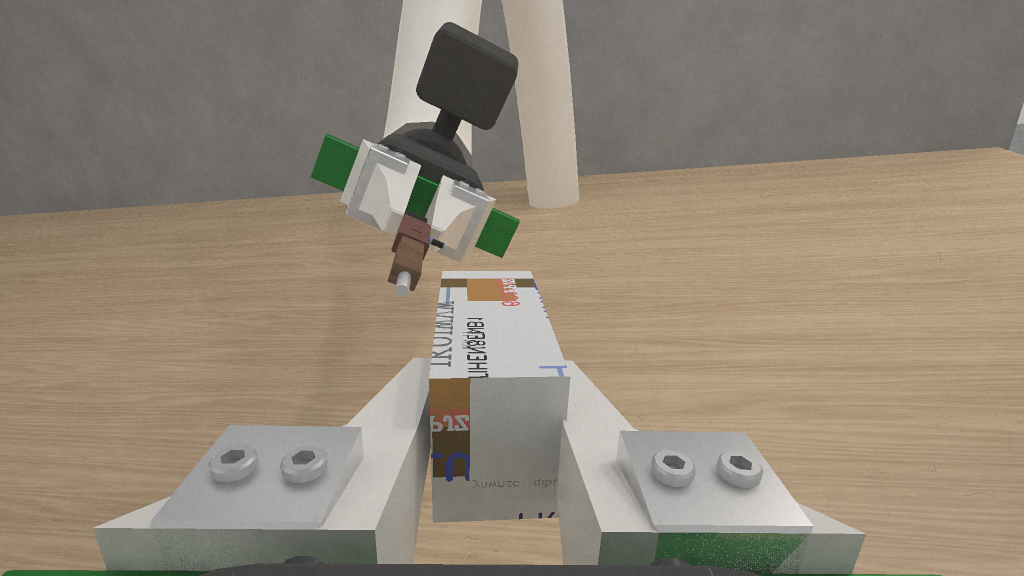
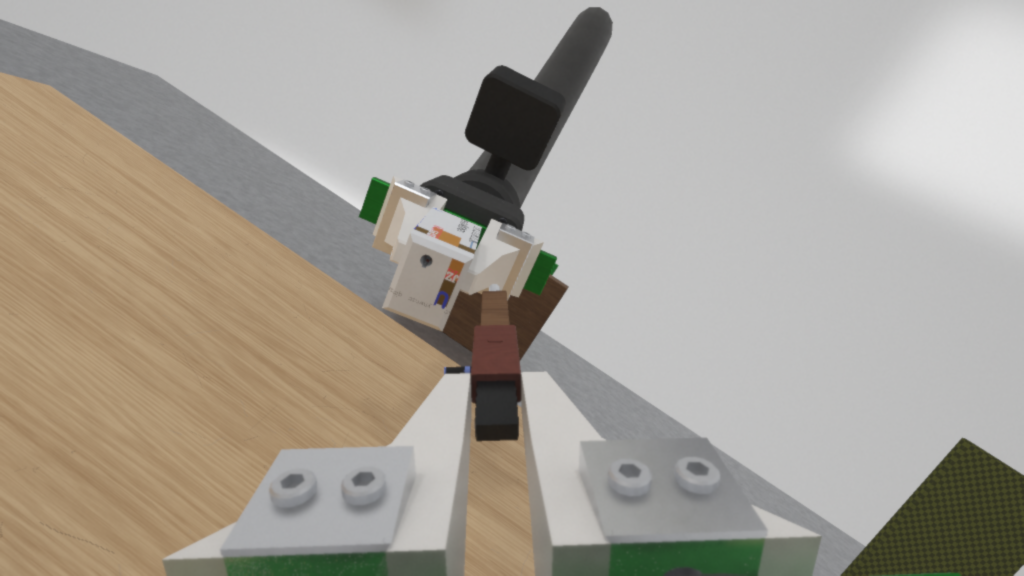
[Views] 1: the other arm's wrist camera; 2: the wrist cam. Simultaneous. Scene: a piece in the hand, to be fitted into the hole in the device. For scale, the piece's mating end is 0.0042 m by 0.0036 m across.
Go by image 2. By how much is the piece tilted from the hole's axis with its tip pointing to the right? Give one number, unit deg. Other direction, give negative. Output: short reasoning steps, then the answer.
Tip at (494, 288)
50 mm back along its center line: (495, 356)
If it were straight, that would be at (487, 353)
The difference has a component of 8.3 px to the right
At about 4.09 px/mm, that's 8.3 / 4.09 = 2.0 mm
Its rear end leans asin(2.0 / 50) = 2° that way, so its tip points to the left
Answer: -2
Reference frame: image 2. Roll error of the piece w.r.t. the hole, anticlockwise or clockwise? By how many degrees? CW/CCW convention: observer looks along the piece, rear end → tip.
Anticlockwise, 24 deg
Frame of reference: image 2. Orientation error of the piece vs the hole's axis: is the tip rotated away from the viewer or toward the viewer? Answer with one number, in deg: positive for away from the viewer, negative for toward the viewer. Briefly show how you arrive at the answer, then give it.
If it were straight, the piece would be seen about 18° from end-on
It's seen about 19° from end-on
Its rear end leans 19 - 18 = 1° away from the viewer, so its tip points toward the viewer
Answer: -1
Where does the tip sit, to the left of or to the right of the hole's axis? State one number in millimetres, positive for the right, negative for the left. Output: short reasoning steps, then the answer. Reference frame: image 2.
Tip at (494, 288), hole at (426, 260)
Gap along the axis ≈ 0.2 mm
Pushed straight in, it lands at (494, 288)
Its miss has a component of 73.4 px to the right
Scale that way ≈ 3.02 px/mm
Offset = 73.4 / 3.02 = 24.3 mm
Answer: +24.3
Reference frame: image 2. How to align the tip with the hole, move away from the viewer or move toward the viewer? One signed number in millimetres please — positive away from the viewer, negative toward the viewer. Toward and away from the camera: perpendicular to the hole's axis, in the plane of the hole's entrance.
-1.8
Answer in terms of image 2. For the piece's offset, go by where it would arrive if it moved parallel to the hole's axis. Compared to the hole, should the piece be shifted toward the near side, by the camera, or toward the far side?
Toward the near side, 1.8 mm.
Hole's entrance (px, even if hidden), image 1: (497, 291)
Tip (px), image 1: (401, 291)
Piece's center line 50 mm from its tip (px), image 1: (412, 239)
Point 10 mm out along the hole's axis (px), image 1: (495, 278)
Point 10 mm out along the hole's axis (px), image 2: (421, 269)
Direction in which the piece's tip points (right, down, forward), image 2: [-0.04, -0.33, 0.94]
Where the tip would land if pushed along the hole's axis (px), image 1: (401, 291)
